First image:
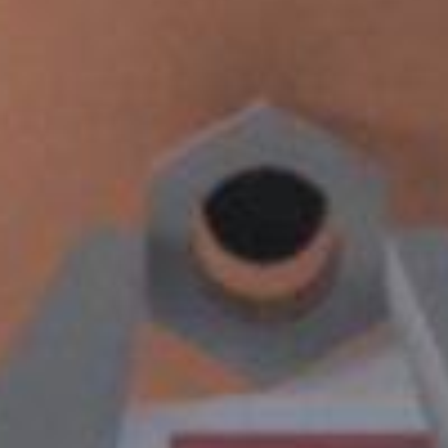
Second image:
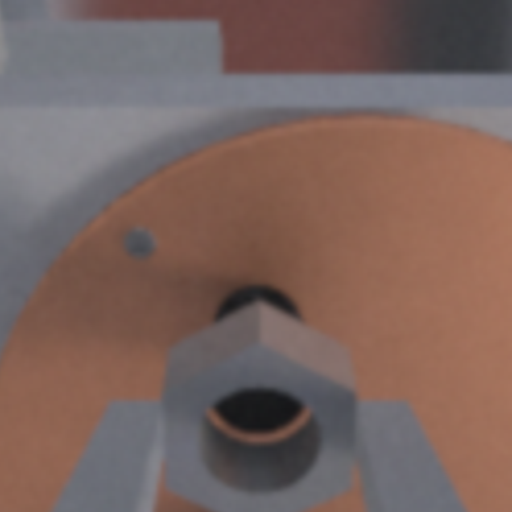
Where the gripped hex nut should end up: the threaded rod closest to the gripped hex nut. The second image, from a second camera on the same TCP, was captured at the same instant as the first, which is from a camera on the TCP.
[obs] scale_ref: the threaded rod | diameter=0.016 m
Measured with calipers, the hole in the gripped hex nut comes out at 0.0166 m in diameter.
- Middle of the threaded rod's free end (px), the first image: (263, 202)
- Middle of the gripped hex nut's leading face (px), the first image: (263, 223)
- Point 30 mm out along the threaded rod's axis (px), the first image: (270, 279)
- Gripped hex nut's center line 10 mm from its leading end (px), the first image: (265, 239)
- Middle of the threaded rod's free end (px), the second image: (258, 390)
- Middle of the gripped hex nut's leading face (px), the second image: (259, 392)
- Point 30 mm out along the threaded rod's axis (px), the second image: (258, 490)
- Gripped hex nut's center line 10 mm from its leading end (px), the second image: (259, 427)
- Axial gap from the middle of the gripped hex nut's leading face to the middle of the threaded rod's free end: 3.9 mm
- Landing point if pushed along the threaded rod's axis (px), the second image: (259, 381)
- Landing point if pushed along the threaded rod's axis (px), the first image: (262, 214)

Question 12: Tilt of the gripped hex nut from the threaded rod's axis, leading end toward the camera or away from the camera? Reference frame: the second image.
Toward

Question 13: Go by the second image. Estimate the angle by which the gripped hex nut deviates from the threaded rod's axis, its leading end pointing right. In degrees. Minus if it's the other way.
0

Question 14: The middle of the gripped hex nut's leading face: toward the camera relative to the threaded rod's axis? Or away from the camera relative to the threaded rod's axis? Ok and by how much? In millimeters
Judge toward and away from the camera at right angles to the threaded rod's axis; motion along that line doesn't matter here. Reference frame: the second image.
Toward, 1.5 mm

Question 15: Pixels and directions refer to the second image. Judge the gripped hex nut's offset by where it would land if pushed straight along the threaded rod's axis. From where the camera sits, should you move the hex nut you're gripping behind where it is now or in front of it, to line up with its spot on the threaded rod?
Behind
